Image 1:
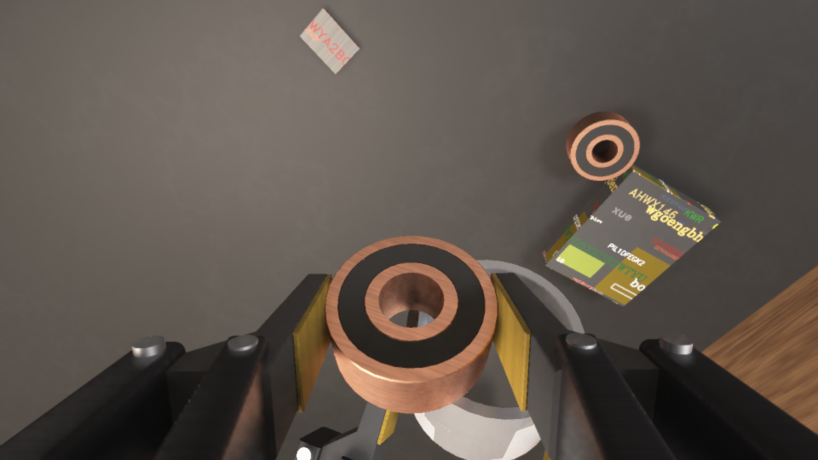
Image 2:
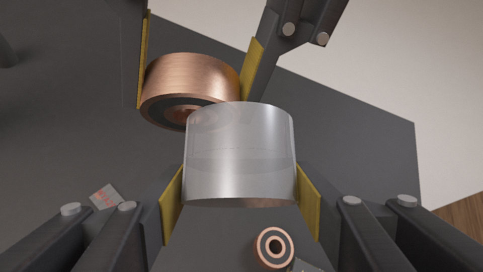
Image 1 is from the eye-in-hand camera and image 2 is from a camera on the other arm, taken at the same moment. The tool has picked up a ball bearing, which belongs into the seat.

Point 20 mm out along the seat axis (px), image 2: (239, 87)
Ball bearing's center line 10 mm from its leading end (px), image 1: (411, 314)
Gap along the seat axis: 0 mm
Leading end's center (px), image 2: (191, 116)

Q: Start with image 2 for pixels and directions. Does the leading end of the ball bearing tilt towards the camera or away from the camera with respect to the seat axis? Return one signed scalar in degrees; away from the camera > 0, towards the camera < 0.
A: 0
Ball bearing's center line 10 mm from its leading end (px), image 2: (192, 95)
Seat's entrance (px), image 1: (494, 328)

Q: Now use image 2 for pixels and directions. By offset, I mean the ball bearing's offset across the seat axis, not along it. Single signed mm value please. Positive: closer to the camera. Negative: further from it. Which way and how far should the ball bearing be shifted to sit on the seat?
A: -7

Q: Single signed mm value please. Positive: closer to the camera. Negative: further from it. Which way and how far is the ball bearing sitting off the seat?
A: 7
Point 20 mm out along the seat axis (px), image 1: (506, 285)
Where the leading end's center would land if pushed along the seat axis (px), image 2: (191, 117)
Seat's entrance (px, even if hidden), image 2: (239, 125)
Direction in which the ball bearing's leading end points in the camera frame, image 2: [0.00, 0.94, -0.34]
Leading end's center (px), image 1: (411, 334)
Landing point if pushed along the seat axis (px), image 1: (411, 335)

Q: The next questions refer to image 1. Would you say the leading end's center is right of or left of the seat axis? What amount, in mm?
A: 22 mm left

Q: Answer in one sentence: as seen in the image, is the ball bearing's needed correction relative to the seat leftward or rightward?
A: Its needed correction is rightward.
